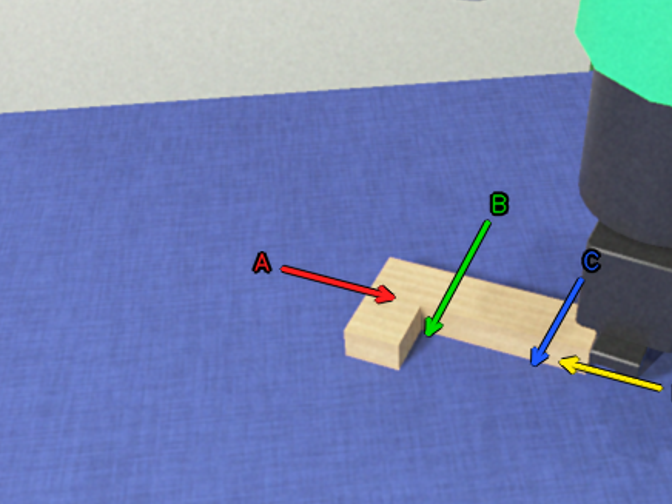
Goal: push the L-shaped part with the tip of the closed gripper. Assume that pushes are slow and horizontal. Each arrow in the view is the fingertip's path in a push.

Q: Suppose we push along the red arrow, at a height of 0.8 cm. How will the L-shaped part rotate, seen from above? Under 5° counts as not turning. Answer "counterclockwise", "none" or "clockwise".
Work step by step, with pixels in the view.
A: The push goes from (283, 268) to (391, 297).
In the view, it goes mostly right.
The center of mass is at (463, 317).
The push's line passes through the center of mass.
Pushing right, through the center of mass, slides it with almost no turn.
Answer: none
